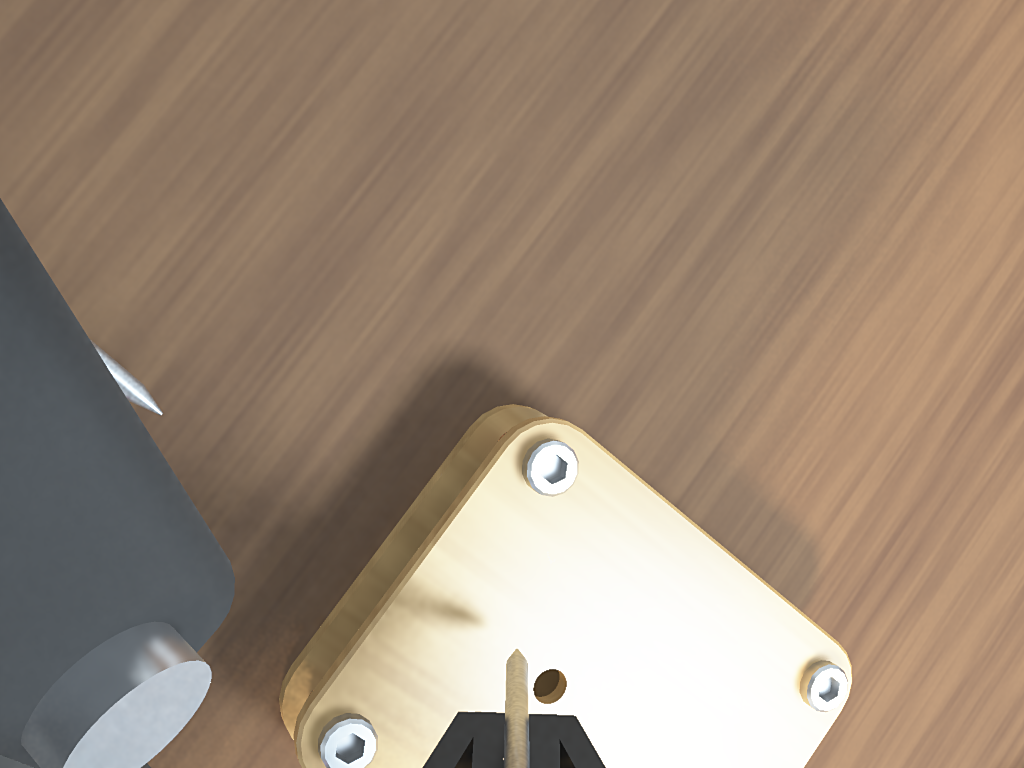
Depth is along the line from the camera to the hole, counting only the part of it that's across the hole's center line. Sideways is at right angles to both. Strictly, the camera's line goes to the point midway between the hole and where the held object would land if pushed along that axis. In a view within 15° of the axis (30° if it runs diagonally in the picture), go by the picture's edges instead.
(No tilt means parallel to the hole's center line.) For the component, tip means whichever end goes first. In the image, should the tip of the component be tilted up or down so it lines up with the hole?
down
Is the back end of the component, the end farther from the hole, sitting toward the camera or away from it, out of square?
Toward the camera
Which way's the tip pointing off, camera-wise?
Away from the camera.
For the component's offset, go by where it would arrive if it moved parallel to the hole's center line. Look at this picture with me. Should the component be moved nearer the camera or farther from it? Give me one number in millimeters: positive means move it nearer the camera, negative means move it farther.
-8.2 mm
